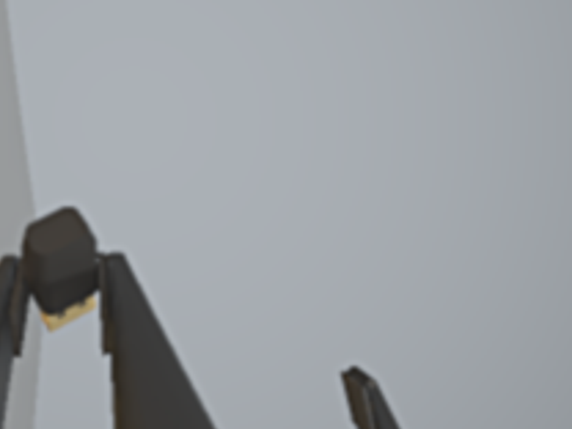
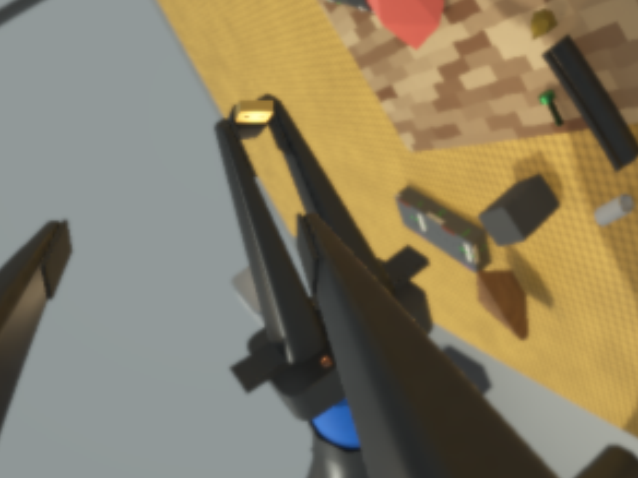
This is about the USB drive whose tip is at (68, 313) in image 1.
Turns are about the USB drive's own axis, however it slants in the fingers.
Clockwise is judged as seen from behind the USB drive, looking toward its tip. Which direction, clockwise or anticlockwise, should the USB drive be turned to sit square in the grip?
clockwise
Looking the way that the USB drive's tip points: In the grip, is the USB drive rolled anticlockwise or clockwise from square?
anticlockwise
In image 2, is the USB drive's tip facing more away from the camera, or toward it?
toward
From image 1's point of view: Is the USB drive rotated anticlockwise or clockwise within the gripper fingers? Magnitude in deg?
anticlockwise, 29°
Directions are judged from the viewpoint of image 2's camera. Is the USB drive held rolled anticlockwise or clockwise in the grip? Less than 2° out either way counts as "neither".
clockwise
